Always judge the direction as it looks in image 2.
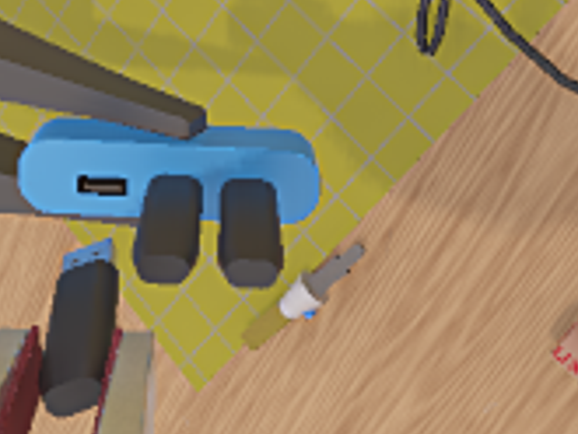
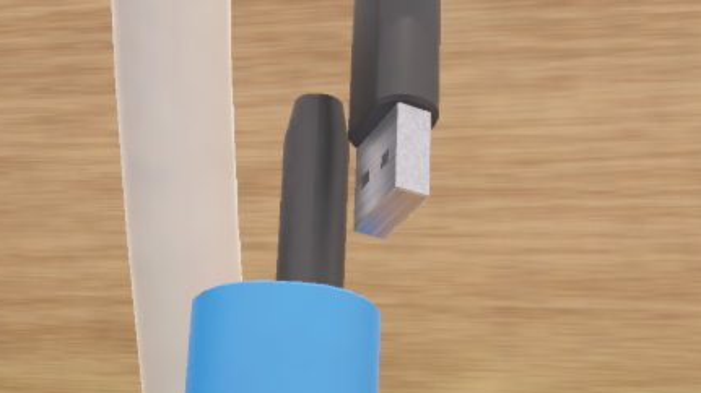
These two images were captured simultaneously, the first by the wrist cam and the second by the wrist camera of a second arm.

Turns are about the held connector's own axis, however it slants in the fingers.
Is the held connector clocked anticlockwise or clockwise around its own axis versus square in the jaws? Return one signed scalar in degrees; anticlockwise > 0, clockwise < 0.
-21
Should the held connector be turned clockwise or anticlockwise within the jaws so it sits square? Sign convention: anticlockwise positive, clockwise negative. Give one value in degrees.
+21
